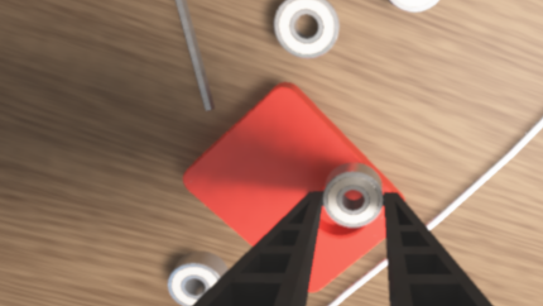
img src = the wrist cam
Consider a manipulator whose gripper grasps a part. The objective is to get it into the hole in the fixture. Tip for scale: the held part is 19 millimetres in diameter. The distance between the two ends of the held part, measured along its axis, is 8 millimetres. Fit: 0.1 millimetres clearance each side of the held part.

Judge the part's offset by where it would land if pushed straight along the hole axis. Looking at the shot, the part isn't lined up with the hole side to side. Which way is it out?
Right
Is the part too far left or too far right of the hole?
right
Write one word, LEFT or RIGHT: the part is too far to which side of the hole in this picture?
RIGHT
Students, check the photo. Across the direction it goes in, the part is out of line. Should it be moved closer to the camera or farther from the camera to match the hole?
Farther
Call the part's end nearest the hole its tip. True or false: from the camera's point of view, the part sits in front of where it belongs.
True
